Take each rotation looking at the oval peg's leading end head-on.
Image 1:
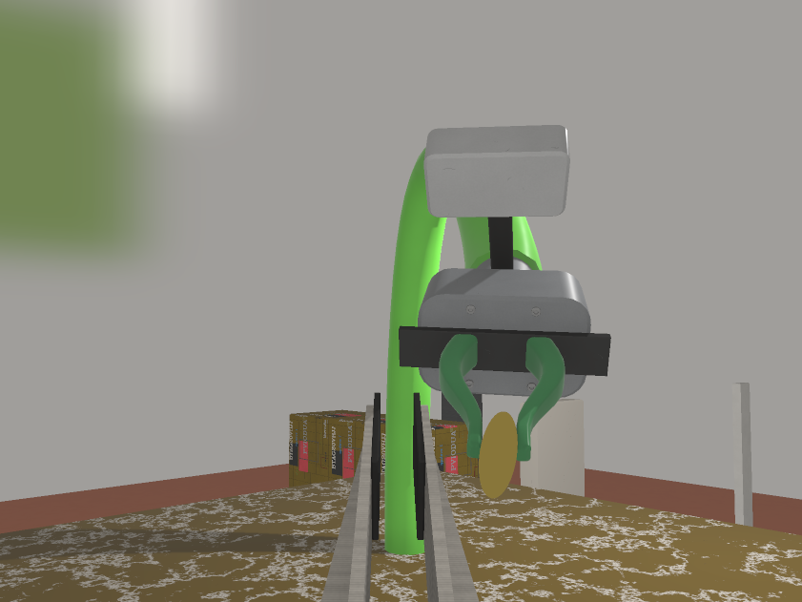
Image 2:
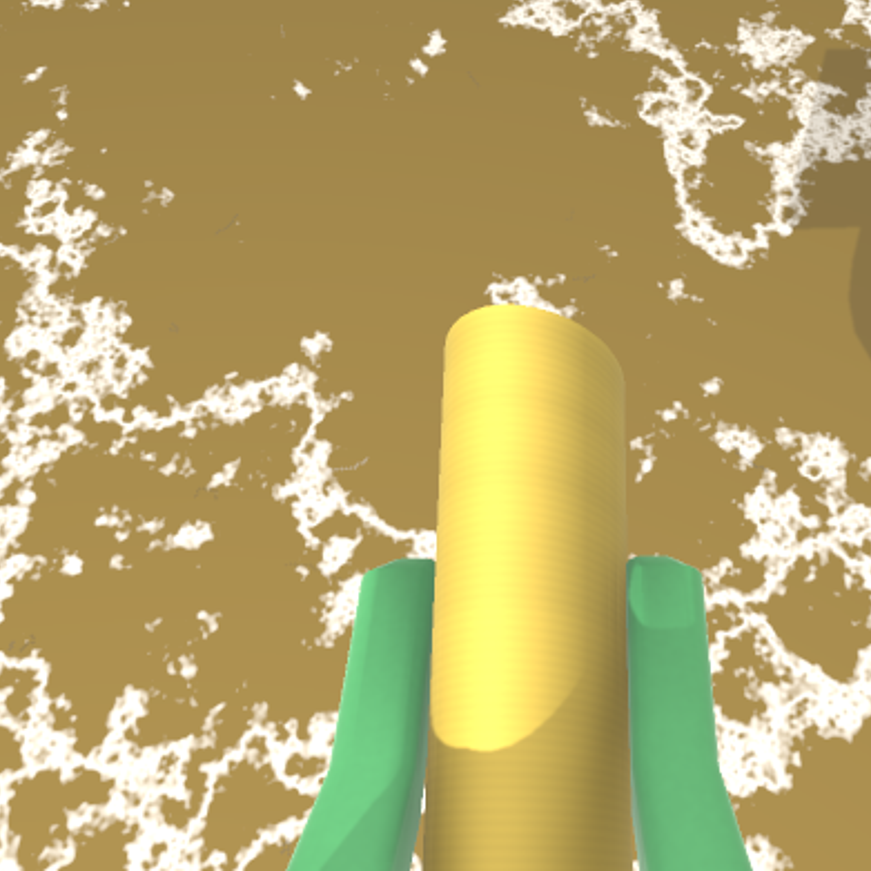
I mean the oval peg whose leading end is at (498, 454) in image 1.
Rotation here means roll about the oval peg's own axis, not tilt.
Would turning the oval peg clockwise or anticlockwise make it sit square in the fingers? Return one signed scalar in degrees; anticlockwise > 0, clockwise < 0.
7
